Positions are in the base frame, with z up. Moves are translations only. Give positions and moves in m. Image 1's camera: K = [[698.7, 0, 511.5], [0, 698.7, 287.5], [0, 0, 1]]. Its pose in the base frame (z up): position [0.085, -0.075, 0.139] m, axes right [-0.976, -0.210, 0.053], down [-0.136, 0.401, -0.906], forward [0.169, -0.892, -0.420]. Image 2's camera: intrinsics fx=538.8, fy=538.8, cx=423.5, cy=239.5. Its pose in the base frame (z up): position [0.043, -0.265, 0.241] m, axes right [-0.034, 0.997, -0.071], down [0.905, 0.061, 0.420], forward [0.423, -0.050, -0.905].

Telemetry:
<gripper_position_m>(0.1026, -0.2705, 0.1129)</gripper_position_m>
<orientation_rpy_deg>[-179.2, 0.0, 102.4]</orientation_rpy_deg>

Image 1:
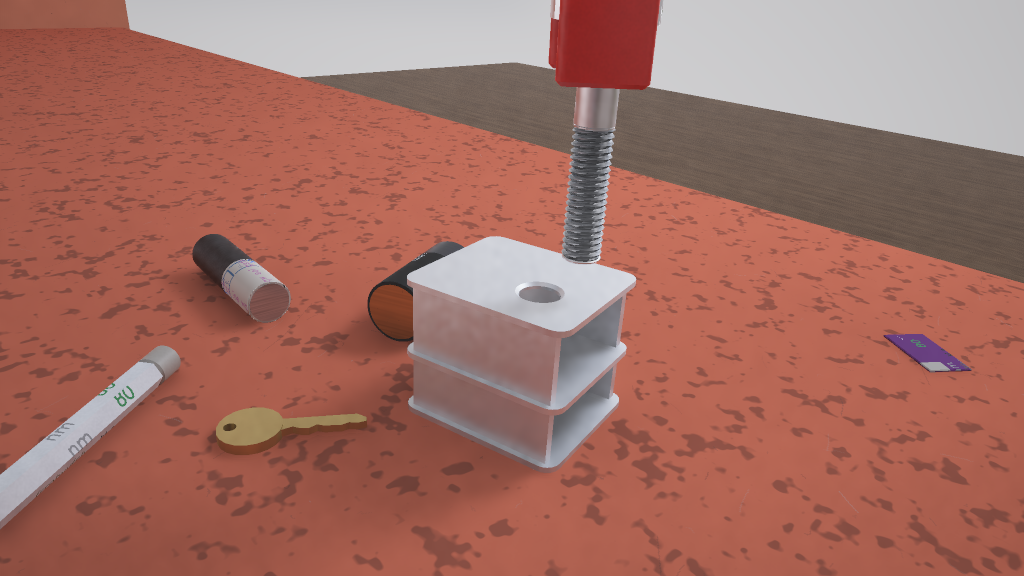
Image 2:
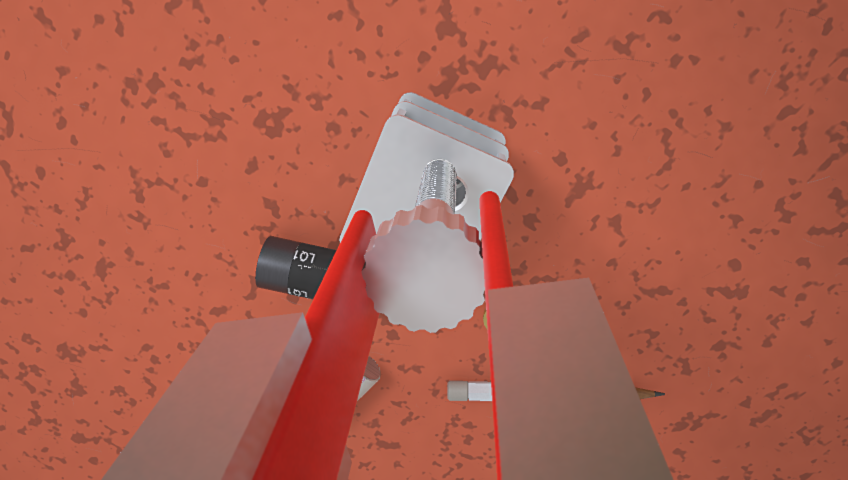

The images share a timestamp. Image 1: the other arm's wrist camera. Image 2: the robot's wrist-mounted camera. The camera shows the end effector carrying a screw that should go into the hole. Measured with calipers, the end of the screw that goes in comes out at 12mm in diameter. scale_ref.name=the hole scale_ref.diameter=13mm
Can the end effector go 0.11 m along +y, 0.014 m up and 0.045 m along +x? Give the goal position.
(0.1476, -0.1605, 0.1269)
